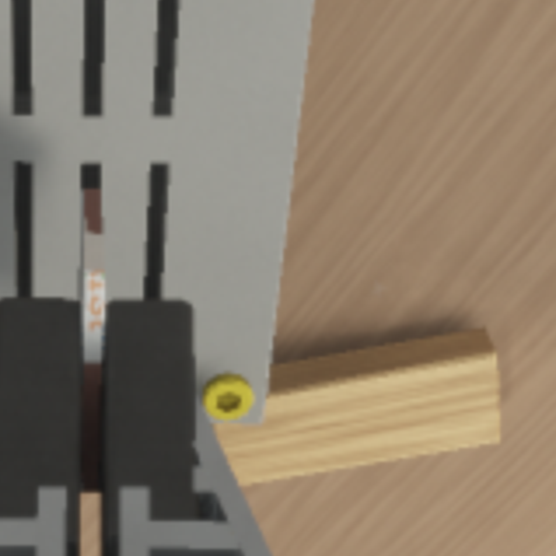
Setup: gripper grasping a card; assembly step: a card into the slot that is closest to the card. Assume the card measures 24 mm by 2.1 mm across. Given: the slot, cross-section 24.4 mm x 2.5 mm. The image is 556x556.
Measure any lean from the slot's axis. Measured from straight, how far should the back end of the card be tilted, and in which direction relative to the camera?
12°, away from the camera
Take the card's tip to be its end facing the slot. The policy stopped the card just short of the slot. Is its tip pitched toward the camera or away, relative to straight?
Its tip is pitched away from the camera.
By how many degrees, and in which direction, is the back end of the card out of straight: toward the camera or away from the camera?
12°, toward the camera
